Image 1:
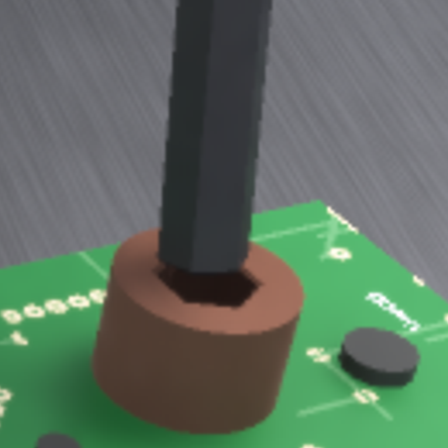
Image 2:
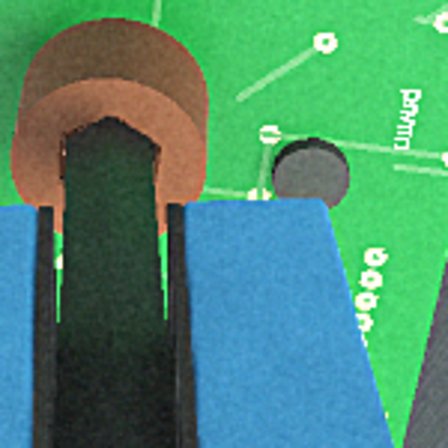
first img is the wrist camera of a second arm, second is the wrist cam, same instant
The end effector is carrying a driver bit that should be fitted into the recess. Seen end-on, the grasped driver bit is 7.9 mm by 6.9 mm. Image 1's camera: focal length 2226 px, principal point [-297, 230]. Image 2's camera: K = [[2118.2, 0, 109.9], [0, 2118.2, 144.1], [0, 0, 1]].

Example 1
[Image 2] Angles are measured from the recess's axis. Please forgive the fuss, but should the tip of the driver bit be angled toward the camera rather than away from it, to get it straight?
Yes
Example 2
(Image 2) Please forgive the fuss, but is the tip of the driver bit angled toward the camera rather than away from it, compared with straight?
No
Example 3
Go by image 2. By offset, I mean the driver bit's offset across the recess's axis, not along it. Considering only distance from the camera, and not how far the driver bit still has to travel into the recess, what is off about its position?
It is too close to the camera
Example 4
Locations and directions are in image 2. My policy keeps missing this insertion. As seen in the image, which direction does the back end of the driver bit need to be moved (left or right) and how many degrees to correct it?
Left, 2.3 degrees
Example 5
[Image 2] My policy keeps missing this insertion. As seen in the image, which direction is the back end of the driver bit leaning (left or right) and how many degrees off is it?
Right, 2.3 degrees
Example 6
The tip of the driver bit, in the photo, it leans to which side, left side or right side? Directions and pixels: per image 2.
left
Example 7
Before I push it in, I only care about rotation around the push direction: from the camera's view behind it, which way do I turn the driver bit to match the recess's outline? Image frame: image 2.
Clockwise
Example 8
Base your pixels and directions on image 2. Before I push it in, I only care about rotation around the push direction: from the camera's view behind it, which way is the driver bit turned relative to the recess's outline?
Counterclockwise
